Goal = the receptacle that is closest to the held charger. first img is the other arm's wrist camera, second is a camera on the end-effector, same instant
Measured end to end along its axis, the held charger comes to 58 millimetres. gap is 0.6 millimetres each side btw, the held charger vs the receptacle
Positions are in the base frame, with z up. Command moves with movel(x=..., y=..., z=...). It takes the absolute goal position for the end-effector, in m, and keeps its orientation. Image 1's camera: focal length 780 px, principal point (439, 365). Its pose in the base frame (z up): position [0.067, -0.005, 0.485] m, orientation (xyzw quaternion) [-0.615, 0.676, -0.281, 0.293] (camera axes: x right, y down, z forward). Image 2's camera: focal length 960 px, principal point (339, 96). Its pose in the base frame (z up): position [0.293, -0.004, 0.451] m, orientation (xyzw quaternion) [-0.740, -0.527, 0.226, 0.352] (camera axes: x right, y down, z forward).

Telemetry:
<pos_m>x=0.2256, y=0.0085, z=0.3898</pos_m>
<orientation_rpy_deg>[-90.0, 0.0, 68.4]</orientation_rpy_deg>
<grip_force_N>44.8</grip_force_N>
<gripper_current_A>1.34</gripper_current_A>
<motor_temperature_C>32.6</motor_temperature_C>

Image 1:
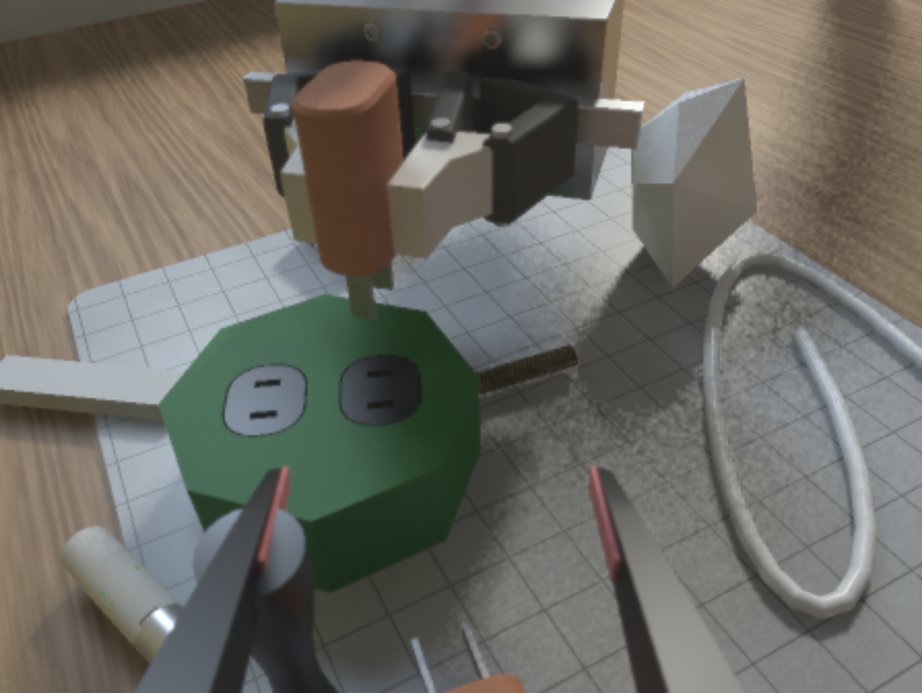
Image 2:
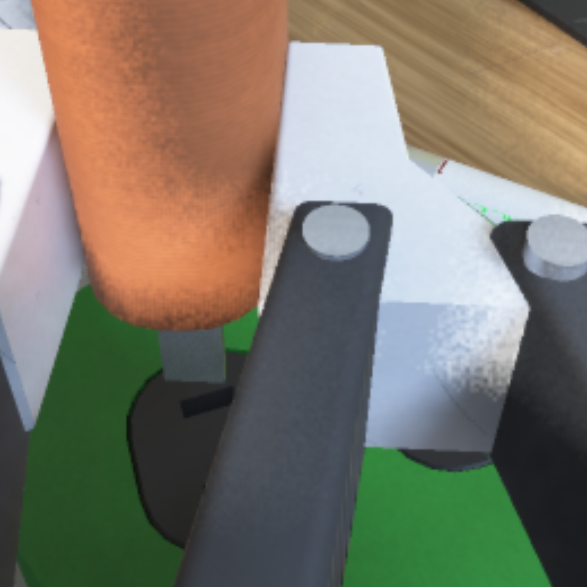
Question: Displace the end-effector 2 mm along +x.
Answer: movel(x=0.2276, y=0.0085, z=0.3898)
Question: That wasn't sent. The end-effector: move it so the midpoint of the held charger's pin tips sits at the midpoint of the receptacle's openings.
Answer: movel(x=0.2233, y=0.0097, z=0.3610)
